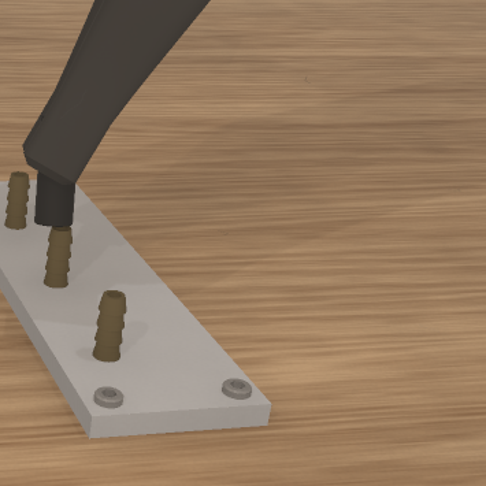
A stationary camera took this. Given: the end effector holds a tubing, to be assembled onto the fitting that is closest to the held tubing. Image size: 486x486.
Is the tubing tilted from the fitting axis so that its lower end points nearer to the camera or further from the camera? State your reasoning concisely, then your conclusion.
Lower end at (53, 223)
10 mm back along its center line: (56, 184)
If it were straight, that would be at (57, 186)
The difference has a component of 3.1 px further from the camera
At about 1.42 px/mm, that's 3.1 / 1.42 = 2.2 mm
Its upper end leans asin(2.2 / 10) = 13° that way, so its lower end points nearer to the camera
Final answer: nearer
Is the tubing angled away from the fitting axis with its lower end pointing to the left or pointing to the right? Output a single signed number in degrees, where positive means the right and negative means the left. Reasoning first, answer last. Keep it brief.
Lower end at (53, 223)
10 mm back along its center line: (56, 184)
If it were straight, that would be at (57, 186)
The difference has a component of 1.4 px to the left
At about 4.08 px/mm, that's 1.4 / 4.08 = 0.3 mm
Its upper end leans asin(0.3 / 10) = 2° that way, so its lower end points to the right
Final answer: 2
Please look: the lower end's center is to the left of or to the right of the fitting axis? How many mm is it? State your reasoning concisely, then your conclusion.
Lower end at (53, 223), fitting at (61, 227)
Gap along the axis ≈ 1.2 mm
Pushed straight on, it lands at (52, 228)
Its miss has a component of 8.6 px to the left
Scale that way ≈ 4.03 px/mm
Offset = 8.6 / 4.03 = 2.1 mm
Final answer: 2.1 mm left
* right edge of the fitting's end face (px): (71, 228)
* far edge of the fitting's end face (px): (61, 223)
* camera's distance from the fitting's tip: 29.5 cm
